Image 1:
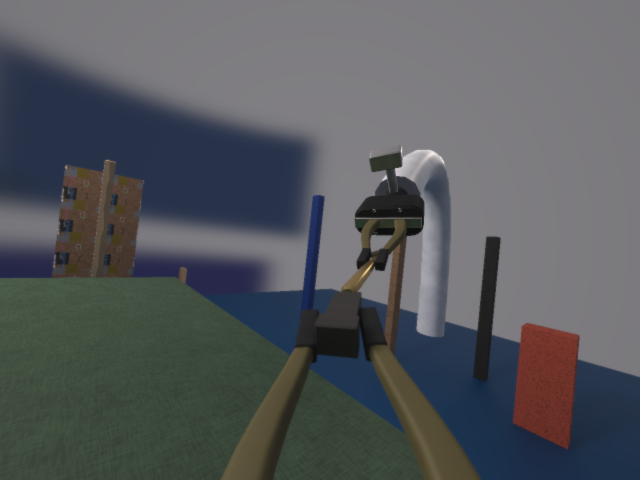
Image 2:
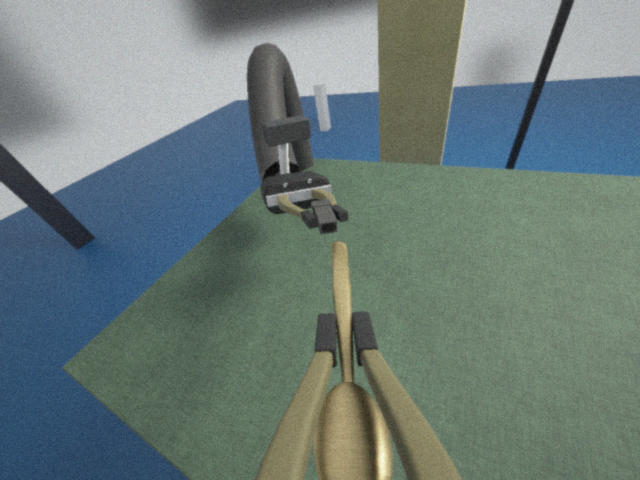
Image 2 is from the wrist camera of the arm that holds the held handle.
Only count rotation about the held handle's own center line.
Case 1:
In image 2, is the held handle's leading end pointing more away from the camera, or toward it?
Away
